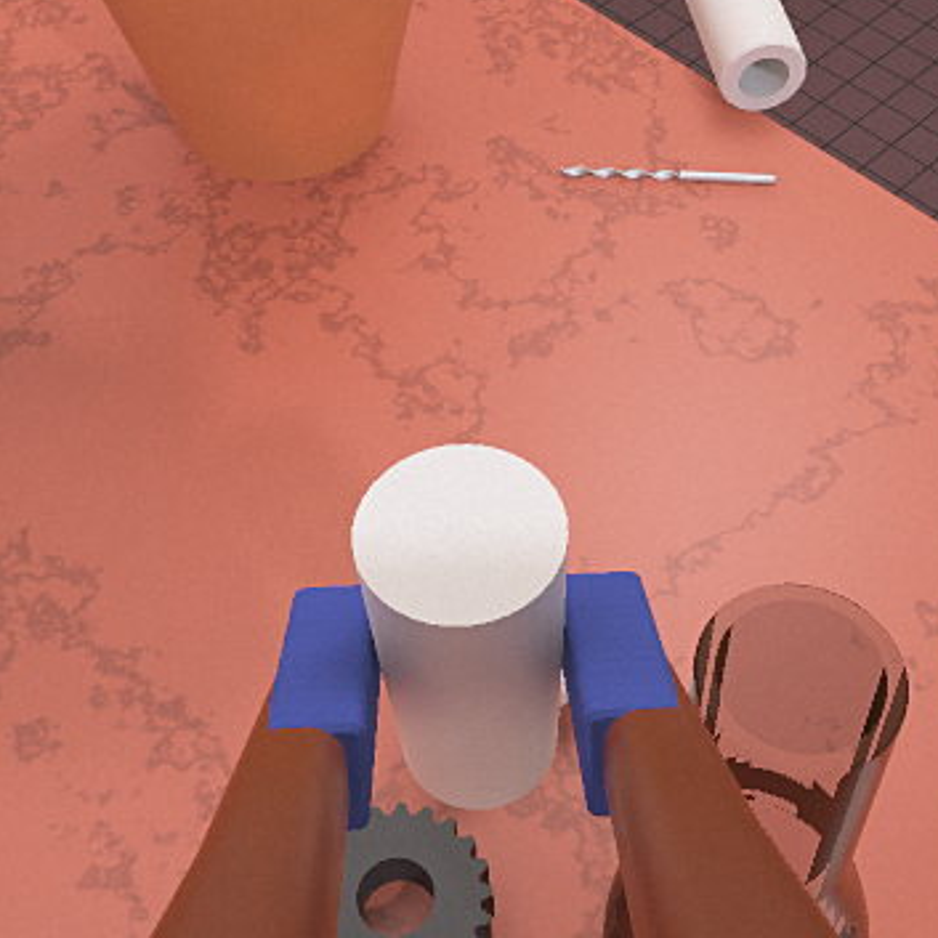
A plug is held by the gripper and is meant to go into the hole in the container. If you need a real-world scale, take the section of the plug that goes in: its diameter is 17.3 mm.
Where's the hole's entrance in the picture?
(800, 674)
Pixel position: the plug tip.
(479, 735)
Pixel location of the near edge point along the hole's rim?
(798, 753)
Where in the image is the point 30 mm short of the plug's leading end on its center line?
(464, 576)
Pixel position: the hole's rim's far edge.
(803, 600)
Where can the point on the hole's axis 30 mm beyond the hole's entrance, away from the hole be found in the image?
(841, 514)
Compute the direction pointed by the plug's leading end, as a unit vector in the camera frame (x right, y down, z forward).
[0.04, 0.67, 0.74]
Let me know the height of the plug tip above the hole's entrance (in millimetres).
1.3 mm
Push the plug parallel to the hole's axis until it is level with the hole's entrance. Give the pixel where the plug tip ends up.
(479, 740)
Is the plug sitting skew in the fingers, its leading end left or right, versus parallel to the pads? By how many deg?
right, 1 degree
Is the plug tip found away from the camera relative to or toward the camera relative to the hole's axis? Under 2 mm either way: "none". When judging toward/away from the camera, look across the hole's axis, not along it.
toward
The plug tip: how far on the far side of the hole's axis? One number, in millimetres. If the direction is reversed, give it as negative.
-12.3
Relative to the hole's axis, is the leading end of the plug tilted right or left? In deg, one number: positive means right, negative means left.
1
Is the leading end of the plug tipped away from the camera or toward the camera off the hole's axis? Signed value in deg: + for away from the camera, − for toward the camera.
-1
